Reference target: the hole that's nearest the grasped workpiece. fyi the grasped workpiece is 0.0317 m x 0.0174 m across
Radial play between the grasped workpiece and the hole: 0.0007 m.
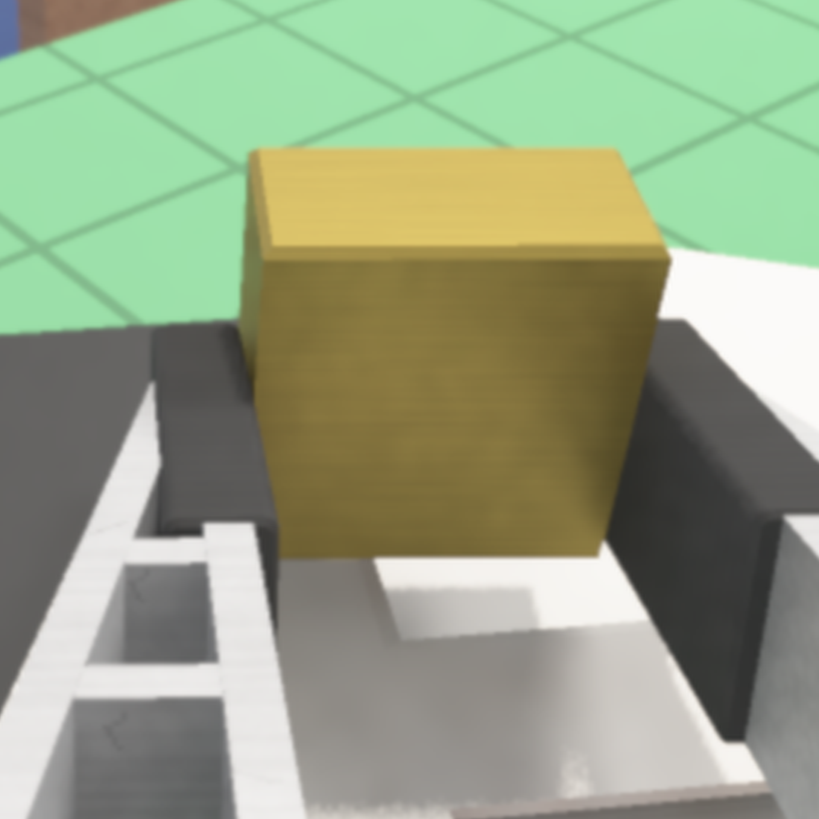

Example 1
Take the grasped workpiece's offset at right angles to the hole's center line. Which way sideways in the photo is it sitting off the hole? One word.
left
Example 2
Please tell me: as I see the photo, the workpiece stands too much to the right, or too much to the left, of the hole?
Too much to the left
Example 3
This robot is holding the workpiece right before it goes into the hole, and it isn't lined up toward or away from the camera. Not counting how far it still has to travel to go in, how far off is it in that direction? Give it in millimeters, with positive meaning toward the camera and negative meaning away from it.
+5 mm
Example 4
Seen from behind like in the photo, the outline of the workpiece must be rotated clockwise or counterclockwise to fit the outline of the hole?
counterclockwise
